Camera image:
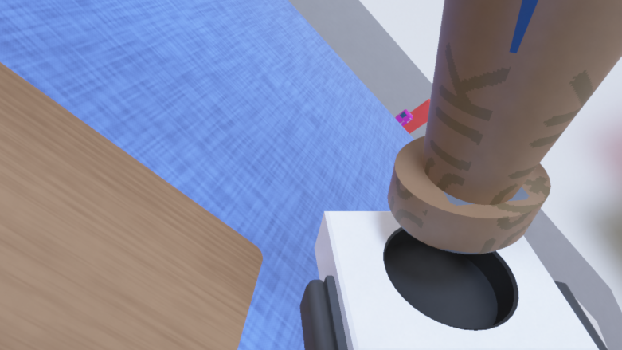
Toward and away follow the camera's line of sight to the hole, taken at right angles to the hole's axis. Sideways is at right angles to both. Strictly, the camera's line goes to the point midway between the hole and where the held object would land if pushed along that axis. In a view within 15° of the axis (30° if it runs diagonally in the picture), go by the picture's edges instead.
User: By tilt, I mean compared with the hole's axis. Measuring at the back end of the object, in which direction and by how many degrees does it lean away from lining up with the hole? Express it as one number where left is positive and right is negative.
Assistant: +8°

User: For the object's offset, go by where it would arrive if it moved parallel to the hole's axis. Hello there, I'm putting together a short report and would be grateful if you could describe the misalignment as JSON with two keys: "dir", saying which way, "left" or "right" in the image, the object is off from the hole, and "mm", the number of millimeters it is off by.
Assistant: {"dir": "left", "mm": 6.2}

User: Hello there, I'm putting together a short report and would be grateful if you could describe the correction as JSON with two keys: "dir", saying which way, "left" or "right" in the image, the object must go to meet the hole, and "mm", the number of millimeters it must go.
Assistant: {"dir": "right", "mm": 6.2}

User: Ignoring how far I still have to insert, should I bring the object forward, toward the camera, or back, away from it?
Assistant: I should bring it forward.

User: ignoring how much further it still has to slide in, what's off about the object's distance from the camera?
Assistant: it's too far

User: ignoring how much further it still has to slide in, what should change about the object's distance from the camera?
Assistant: make it closer
